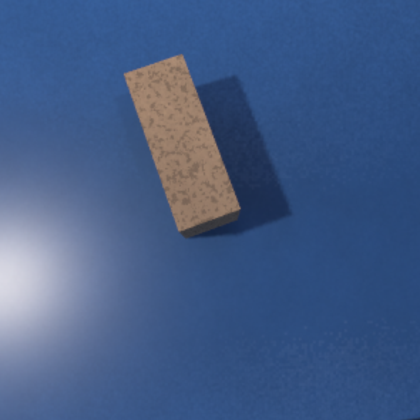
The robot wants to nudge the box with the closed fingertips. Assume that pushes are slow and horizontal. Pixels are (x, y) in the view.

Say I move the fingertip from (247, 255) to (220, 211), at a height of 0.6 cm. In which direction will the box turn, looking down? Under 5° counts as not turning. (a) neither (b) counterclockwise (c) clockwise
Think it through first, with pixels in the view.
In the view, it goes mostly up.
The center of mass is at (184, 151). Projected to the push's height, it's at (186, 158).
The push's line passes through the center of mass.
Pushing up, through the center of mass, slides it with almost no turn.
Answer: a
